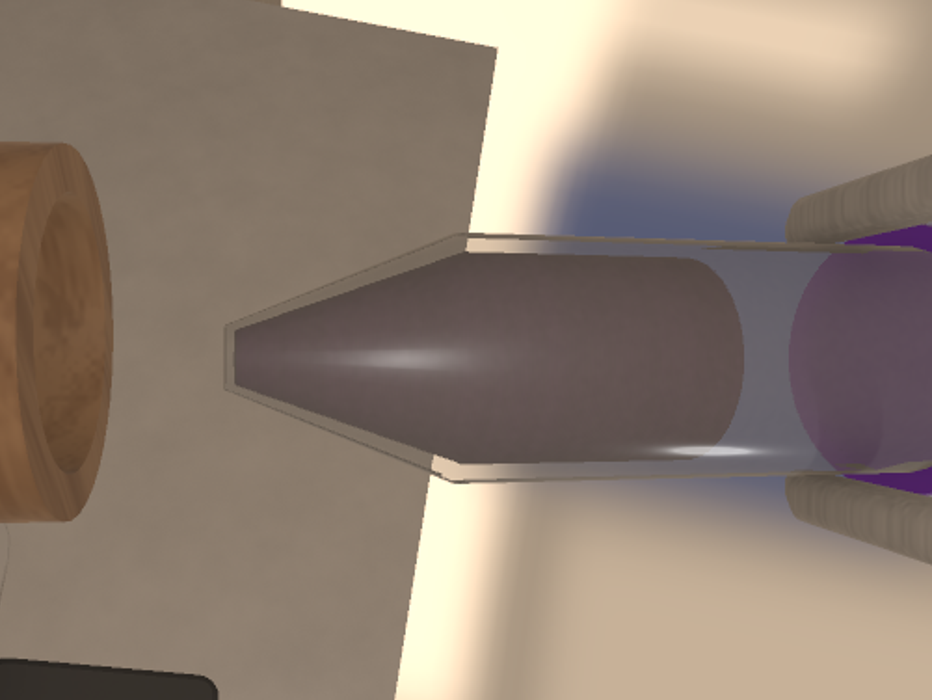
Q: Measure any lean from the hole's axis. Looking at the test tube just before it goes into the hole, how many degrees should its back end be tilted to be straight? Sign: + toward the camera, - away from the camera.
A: +6°
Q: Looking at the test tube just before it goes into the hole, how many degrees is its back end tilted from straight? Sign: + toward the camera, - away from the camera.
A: -6°
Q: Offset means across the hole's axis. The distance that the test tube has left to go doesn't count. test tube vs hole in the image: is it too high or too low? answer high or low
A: low
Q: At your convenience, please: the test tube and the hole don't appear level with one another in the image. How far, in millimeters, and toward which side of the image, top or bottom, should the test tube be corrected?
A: Toward the top, 1.8 mm
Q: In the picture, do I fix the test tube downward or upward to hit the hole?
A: Fix it upward in the picture.
